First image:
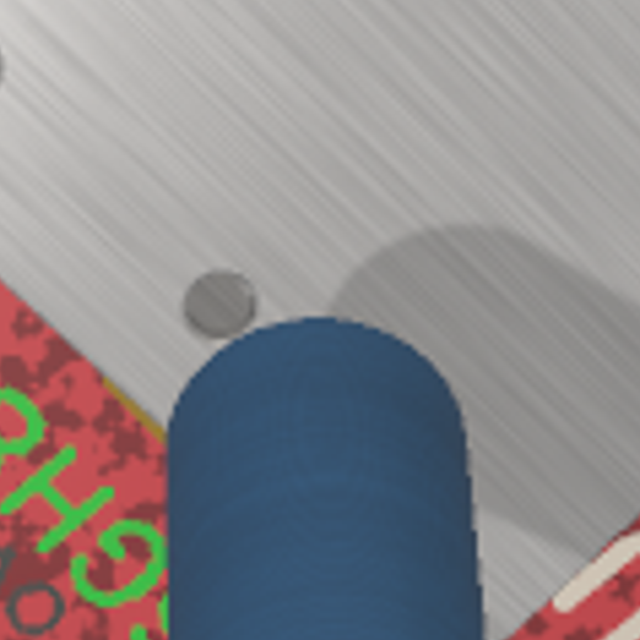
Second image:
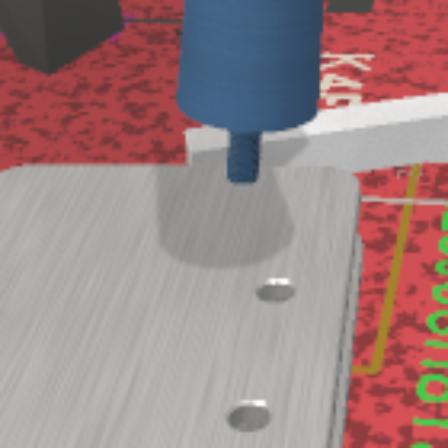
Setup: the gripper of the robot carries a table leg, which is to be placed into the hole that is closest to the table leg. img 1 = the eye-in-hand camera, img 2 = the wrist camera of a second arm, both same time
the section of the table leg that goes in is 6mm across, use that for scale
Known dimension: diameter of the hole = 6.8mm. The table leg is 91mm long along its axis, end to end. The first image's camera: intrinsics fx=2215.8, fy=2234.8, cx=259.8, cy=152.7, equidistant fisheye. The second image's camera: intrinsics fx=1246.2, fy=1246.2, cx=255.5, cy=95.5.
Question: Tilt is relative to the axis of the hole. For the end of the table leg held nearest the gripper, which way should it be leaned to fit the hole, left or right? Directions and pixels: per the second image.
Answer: left
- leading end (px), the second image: (242, 177)
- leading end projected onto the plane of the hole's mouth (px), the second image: (250, 274)
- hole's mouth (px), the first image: (221, 308)
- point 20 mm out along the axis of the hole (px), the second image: (268, 197)
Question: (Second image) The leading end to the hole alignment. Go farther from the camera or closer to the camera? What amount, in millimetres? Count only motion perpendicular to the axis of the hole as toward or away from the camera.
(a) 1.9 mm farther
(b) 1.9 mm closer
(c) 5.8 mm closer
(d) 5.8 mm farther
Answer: c
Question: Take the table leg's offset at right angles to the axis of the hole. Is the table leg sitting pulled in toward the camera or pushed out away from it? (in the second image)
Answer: Pushed out away from the camera, 5.8 mm.
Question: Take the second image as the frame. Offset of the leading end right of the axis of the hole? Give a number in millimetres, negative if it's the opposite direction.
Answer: -4.4
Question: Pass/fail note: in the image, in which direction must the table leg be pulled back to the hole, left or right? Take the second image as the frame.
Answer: Right
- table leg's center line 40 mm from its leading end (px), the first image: (325, 621)
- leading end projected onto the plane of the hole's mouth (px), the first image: (295, 303)
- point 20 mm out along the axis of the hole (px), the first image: (229, 375)
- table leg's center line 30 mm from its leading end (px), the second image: (253, 22)
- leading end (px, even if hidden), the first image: (311, 373)
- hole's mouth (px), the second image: (275, 290)
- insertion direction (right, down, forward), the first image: [-0.05, -0.23, 0.97]
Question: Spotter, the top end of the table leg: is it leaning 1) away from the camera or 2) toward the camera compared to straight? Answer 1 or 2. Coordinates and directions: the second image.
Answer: 1
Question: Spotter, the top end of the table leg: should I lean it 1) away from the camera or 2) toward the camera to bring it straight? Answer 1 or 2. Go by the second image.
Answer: 2
